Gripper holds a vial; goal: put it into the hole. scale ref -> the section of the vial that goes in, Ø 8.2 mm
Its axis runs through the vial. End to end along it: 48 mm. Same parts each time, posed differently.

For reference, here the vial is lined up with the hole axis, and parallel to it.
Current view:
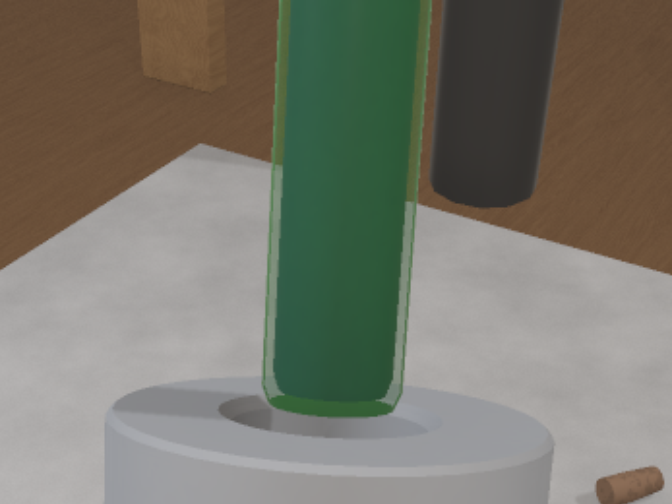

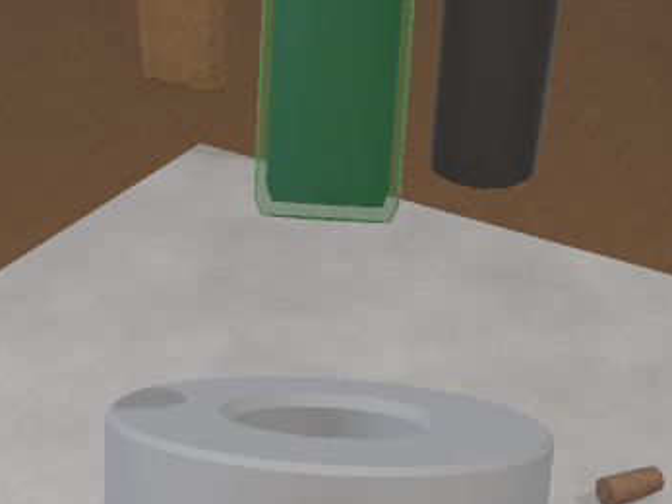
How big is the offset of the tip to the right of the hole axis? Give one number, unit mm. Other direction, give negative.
-0.9
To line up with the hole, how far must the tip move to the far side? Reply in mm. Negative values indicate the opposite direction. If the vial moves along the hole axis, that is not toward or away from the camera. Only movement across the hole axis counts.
-0.4
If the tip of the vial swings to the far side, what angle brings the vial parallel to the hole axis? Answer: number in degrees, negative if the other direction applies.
0
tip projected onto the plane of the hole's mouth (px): x=314, y=411
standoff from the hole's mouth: 11.1 mm

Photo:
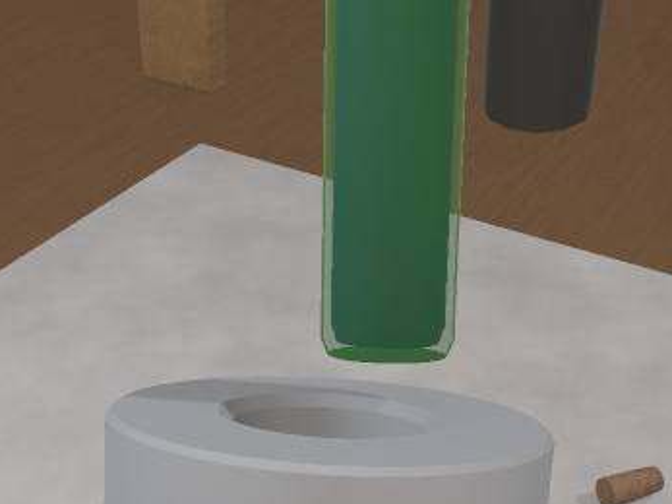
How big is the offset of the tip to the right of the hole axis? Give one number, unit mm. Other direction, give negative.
3.1
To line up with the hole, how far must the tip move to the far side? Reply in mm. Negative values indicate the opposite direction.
-4.3
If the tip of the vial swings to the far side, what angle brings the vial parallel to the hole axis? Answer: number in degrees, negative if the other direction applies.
0
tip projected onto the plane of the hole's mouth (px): x=383, y=403
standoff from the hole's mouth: 3.1 mm

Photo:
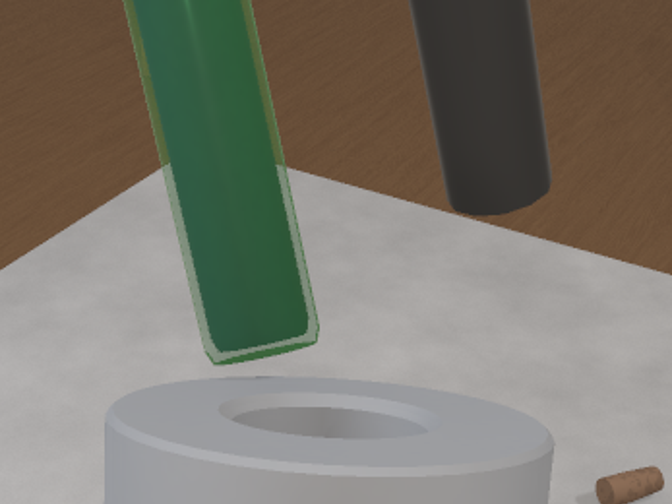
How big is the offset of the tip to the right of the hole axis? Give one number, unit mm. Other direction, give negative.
-4.4
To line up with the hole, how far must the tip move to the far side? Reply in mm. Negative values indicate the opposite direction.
-13.7
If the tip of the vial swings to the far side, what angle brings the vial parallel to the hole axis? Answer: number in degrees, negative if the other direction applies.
3
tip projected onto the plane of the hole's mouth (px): x=264, y=372
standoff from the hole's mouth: 1.3 mm

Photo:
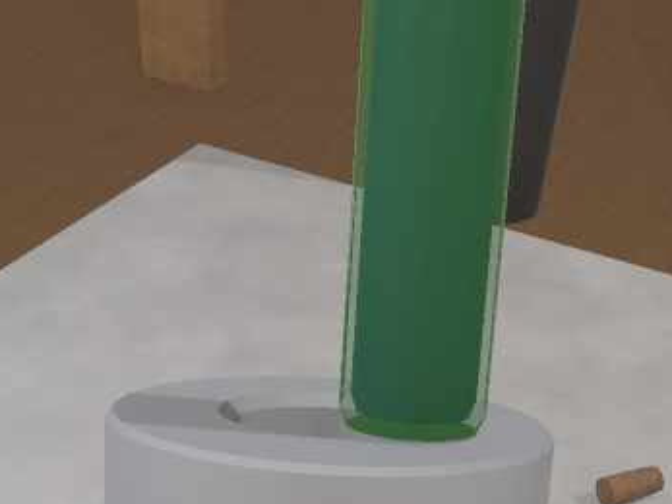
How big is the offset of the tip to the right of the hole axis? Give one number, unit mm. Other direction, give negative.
4.6
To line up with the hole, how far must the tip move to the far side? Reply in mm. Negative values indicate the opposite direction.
2.9
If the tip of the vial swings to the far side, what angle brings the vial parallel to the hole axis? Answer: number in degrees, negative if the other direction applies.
0
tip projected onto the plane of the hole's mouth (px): x=410, y=429
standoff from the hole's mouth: 0.1 mm

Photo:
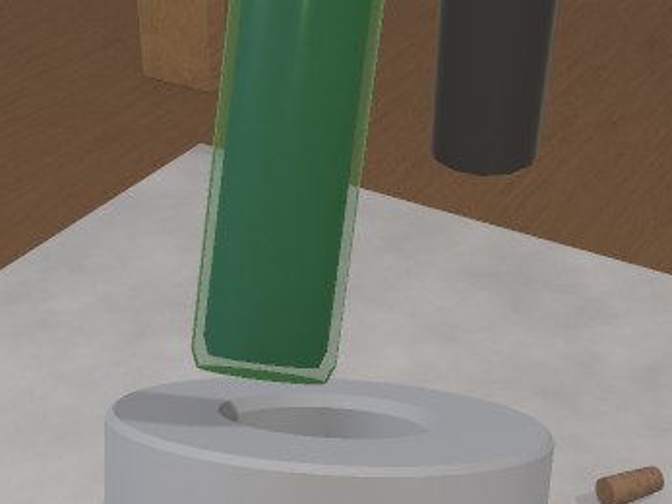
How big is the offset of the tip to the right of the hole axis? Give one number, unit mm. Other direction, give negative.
-4.1
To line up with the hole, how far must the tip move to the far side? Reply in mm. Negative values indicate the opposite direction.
2.0
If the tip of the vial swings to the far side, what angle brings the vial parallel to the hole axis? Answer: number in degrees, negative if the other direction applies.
5
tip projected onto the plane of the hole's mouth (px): x=259, y=416
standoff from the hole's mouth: 2.4 mm

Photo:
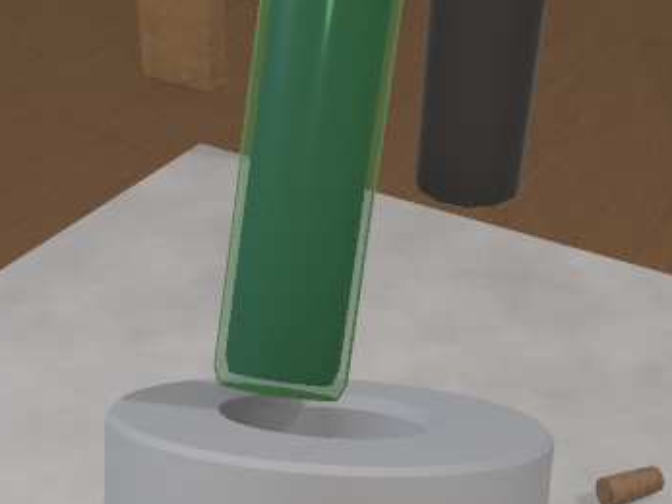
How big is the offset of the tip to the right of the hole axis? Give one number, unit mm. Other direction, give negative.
-3.2
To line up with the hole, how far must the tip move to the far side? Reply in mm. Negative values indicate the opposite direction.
-2.8
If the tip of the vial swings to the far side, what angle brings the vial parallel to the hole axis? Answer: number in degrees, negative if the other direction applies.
6
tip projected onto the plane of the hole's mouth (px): x=277, y=401
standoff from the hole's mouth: 0.6 mm

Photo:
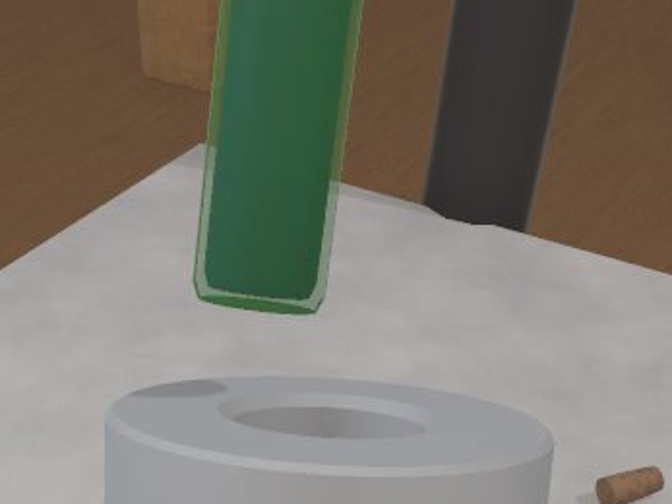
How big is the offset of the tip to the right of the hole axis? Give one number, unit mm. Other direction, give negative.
-4.8
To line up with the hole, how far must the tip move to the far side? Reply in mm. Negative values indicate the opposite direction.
-5.4
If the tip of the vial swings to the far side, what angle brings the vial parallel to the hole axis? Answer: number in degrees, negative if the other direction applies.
0
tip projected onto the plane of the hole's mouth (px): x=253, y=392
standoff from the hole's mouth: 5.5 mm
